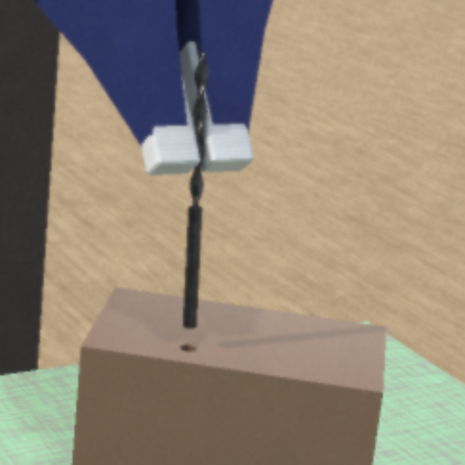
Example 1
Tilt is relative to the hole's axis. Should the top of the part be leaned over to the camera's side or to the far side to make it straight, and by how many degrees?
To the camera's side, 7 degrees.
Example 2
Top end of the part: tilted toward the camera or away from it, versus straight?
Away
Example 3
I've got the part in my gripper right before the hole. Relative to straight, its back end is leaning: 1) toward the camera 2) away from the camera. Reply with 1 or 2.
2
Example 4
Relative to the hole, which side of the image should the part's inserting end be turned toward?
Left
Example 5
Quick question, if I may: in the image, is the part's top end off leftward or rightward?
It is off 3° leftward.
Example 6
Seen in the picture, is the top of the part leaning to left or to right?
left
